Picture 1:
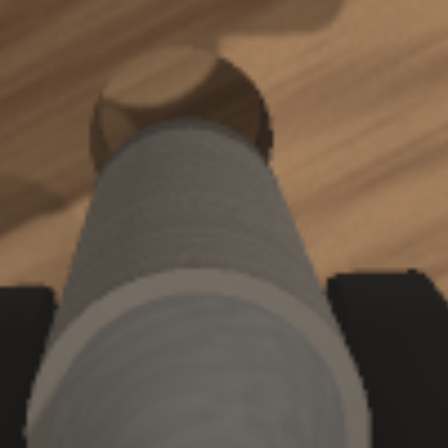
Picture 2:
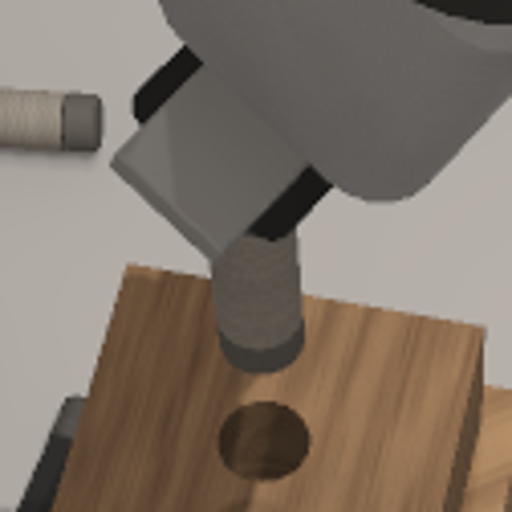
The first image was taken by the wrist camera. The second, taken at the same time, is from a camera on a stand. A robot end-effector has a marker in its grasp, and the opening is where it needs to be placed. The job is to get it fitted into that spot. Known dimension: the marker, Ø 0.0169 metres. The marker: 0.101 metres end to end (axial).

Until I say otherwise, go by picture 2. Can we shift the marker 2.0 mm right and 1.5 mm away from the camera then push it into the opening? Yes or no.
No. That move goes the wrong way. Shift the marker 2.0 mm left and 1.5 mm away from the camera. Then push it straight in.
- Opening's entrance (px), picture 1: (181, 139)
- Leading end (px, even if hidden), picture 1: (186, 213)
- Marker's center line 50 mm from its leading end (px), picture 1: (192, 321)
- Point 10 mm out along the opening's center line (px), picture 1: (181, 149)
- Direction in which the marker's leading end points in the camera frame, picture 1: [-0.05, -0.18, 0.98]
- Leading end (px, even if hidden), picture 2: (262, 341)
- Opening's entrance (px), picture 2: (263, 441)
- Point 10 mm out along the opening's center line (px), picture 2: (260, 416)
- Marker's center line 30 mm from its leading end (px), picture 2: (253, 251)
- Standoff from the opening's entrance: 40.2 mm
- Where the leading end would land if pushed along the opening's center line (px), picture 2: (273, 446)
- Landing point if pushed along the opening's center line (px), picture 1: (184, 162)
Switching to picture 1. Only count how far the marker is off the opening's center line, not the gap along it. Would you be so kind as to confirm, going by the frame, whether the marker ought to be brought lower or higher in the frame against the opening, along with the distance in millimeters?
Higher, 2.5 mm
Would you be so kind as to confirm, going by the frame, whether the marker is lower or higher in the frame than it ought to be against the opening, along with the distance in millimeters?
Lower, 2.5 mm
